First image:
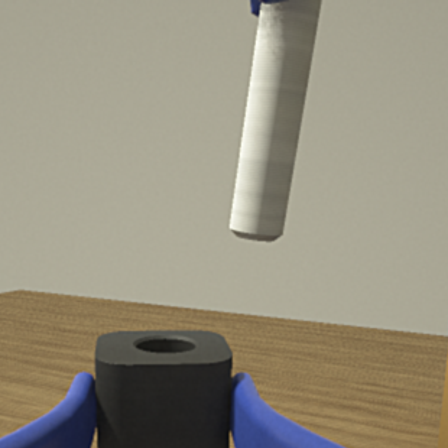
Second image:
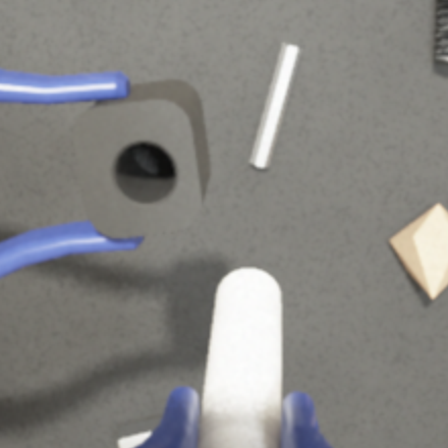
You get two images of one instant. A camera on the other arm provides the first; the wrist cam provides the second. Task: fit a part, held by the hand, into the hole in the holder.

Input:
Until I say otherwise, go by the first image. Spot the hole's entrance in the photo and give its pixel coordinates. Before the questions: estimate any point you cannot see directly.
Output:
[166, 343]
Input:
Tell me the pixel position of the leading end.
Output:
[255, 238]
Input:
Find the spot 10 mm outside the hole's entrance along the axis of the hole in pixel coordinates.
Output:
[166, 301]
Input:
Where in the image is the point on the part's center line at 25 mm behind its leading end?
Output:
[270, 136]
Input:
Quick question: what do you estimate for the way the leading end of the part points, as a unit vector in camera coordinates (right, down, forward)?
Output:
[-0.11, 0.95, 0.30]
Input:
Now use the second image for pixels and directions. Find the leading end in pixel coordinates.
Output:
[248, 294]
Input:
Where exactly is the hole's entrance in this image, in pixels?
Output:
[144, 174]
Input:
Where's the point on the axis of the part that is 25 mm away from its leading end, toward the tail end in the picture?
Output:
[245, 351]
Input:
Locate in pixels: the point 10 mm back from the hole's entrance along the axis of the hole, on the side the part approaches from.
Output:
[139, 184]
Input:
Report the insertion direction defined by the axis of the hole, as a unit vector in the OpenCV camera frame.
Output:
[0.04, -0.40, 0.92]
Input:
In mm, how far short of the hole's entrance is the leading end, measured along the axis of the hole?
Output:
22 mm
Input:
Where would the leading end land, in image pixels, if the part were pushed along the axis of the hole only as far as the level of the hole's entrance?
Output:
[250, 263]
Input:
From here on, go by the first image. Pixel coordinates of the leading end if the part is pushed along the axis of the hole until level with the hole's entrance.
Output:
[251, 320]
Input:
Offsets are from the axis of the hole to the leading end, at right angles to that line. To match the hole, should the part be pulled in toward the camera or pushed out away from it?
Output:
Pulled in
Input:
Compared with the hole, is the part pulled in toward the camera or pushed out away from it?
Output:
Pushed out
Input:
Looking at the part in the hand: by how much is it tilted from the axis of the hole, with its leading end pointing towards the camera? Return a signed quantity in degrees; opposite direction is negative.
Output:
0
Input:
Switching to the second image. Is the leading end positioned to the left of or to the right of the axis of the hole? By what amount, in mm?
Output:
29 mm right
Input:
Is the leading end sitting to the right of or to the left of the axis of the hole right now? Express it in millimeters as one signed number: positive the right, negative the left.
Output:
29
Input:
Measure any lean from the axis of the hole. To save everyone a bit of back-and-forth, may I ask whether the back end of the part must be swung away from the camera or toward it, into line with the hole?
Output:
Toward
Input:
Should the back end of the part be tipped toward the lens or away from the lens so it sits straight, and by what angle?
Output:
Toward the lens, 6°
